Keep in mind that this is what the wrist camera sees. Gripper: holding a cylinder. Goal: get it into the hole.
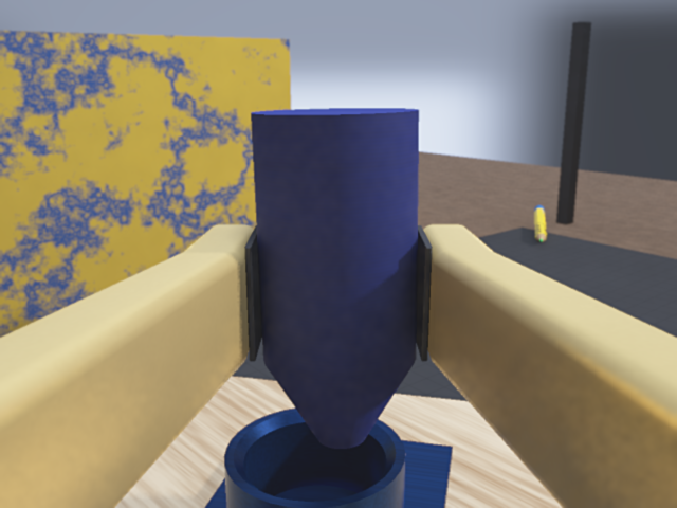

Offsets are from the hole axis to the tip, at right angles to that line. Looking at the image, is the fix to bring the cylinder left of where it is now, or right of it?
The fix is to bring it left.
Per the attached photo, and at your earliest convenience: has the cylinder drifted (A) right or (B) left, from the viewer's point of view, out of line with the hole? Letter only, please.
A
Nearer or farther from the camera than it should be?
nearer
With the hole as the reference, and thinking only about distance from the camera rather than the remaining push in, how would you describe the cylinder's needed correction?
Further from the camera
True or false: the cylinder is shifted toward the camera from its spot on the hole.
True
